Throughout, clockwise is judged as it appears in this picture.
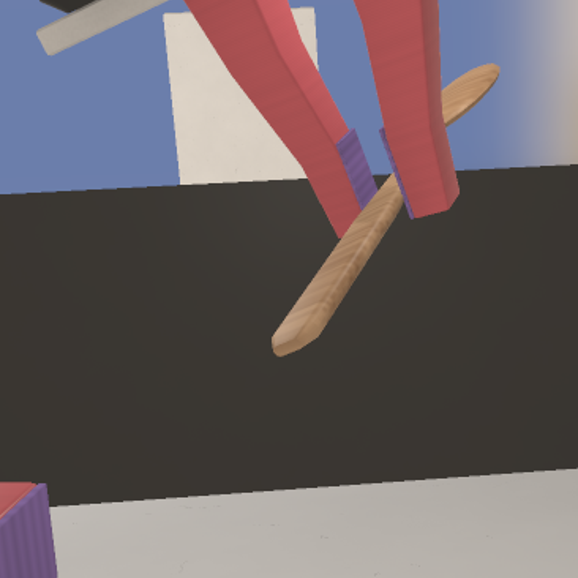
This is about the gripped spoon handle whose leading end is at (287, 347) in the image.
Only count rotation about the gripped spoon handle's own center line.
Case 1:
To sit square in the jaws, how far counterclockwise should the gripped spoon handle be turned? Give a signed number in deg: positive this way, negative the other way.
-10
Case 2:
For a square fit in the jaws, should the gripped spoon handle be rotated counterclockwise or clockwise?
Clockwise
